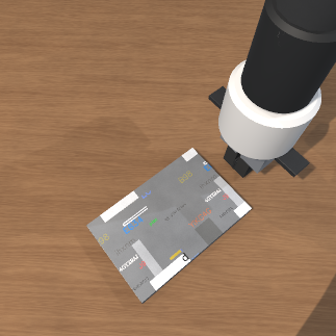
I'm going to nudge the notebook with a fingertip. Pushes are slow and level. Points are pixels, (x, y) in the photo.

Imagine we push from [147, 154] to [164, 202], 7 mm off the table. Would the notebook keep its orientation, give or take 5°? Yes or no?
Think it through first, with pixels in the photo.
In the photo, it goes mostly down.
The center of mass is at [169, 218].
The push's line passes through the center of mass.
Pushing down, through the center of mass, slides it with almost no turn.
Answer: Yes
